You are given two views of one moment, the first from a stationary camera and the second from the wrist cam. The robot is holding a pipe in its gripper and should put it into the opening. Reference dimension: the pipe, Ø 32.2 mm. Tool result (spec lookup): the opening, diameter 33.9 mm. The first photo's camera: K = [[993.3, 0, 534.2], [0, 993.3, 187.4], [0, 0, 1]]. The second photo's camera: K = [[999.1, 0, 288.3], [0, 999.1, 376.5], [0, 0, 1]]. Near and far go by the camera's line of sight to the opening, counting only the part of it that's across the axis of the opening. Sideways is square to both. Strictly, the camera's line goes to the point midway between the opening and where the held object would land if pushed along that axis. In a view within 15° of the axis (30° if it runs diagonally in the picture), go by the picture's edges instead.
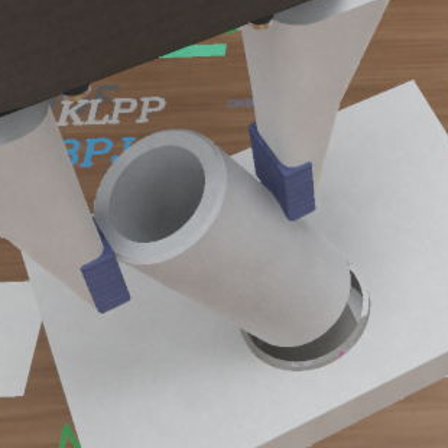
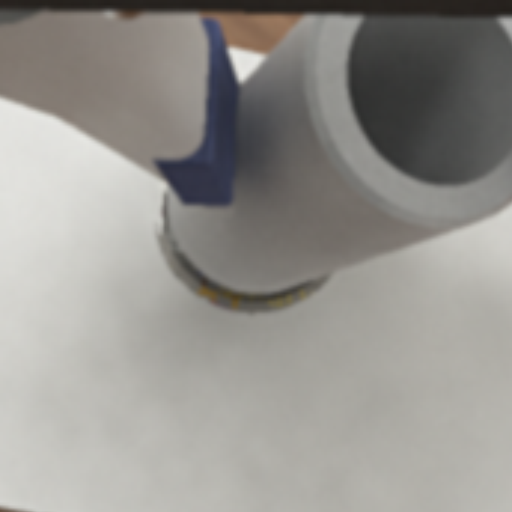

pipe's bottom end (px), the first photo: [296, 290]
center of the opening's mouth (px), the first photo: [303, 306]
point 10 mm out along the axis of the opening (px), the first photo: [296, 290]
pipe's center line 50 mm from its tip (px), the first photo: [200, 223]
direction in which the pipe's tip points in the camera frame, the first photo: [0.23, 0.40, 0.89]
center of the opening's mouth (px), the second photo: [253, 212]
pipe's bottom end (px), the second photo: [255, 203]
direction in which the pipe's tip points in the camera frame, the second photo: [-0.34, 0.03, 0.94]
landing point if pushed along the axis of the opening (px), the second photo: [253, 215]
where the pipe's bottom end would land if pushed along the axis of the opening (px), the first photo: [302, 304]
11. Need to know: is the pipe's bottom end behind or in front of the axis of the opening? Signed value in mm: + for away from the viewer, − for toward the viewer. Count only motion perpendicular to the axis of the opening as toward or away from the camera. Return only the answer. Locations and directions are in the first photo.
0.5
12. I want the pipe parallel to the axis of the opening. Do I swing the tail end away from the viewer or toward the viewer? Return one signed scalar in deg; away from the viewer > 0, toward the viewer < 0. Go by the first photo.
1
